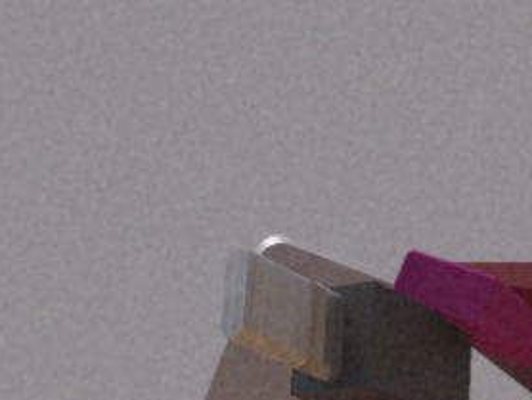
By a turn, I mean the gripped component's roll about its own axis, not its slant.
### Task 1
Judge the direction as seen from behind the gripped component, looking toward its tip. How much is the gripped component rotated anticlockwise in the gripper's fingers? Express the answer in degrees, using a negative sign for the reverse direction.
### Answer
-22

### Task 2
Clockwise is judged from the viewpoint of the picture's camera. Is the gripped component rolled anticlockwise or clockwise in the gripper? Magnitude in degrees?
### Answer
anticlockwise, 22°

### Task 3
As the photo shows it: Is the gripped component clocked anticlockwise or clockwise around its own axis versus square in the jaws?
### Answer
anticlockwise
